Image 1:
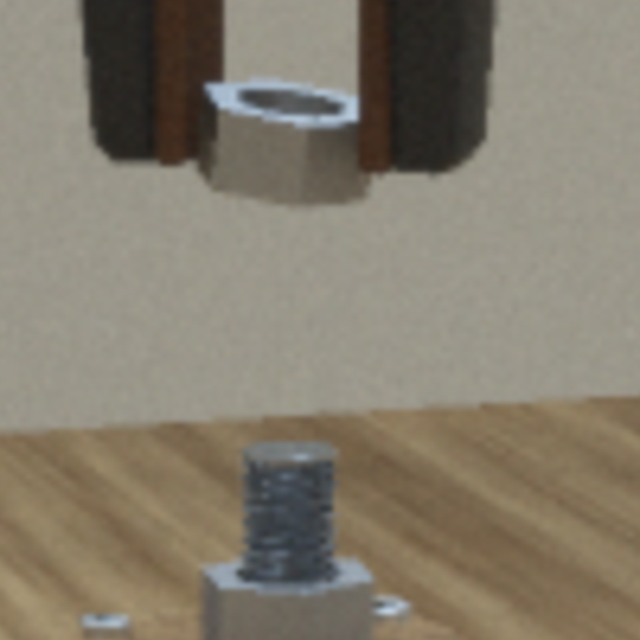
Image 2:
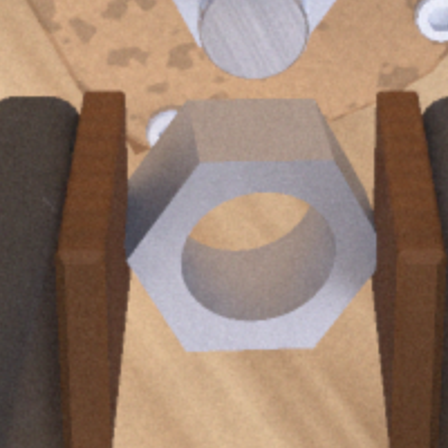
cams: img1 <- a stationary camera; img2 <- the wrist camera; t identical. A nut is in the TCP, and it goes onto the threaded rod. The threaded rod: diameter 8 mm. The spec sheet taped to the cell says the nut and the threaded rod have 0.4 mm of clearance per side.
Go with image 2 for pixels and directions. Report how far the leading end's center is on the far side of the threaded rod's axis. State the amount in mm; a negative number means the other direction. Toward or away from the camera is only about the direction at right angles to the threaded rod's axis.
0.0
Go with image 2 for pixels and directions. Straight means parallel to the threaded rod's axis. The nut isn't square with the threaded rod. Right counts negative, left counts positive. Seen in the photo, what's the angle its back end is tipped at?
-8°
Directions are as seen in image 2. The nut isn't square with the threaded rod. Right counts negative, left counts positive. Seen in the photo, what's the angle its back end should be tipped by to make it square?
8°
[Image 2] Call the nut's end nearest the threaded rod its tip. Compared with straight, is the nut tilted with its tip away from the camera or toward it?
It's tilted with its tip toward the camera.
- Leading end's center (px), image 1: (279,184)
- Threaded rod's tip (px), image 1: (288,448)
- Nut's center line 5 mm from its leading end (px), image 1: (287,124)
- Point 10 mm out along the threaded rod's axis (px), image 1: (288,327)
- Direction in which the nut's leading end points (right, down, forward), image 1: [-0.14, 0.95, 0.26]
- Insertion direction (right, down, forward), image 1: [-0.01, 0.99, 0.17]
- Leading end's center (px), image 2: (241,189)
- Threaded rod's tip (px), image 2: (253,31)
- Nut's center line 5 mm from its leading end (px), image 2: (254,239)
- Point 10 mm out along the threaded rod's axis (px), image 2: (253,98)
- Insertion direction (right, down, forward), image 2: [0.00, -0.38, 0.92]
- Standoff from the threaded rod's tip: 21.6 mm
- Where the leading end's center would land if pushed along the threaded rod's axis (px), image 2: (243,32)
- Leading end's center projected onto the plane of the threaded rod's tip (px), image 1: (279,448)
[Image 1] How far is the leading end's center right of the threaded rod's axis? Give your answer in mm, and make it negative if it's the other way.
-0.7
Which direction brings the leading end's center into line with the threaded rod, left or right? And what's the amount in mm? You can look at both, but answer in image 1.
Right, 0.7 mm
